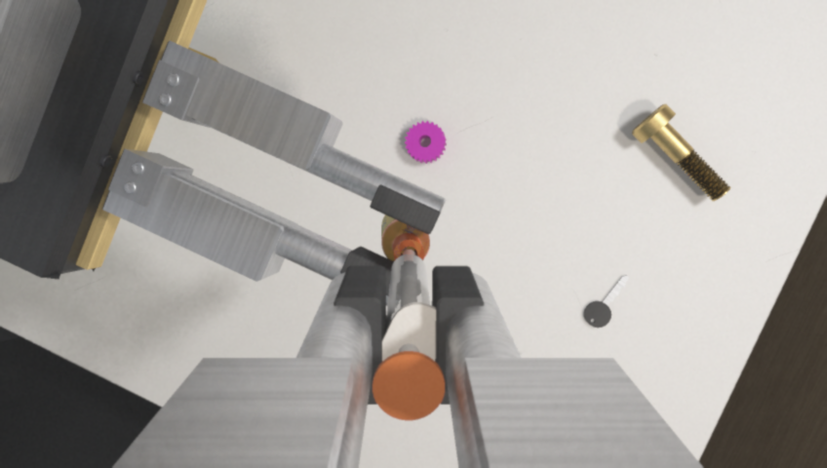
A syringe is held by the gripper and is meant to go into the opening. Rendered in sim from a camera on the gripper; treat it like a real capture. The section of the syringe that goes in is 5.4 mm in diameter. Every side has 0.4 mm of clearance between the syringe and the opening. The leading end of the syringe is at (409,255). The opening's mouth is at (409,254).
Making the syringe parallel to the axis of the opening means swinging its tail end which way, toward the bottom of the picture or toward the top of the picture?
Up
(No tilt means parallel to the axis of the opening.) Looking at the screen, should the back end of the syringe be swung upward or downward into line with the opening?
upward
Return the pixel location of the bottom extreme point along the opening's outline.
(409,263)
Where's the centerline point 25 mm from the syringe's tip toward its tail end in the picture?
(408,275)
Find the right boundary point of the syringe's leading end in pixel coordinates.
(415,255)
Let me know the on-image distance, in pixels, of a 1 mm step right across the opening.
2.8
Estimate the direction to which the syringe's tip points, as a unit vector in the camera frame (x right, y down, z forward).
[-0.01, -0.22, 0.98]
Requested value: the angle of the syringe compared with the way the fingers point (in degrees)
0
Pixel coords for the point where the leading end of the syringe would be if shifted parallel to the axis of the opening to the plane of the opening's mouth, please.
(408,254)
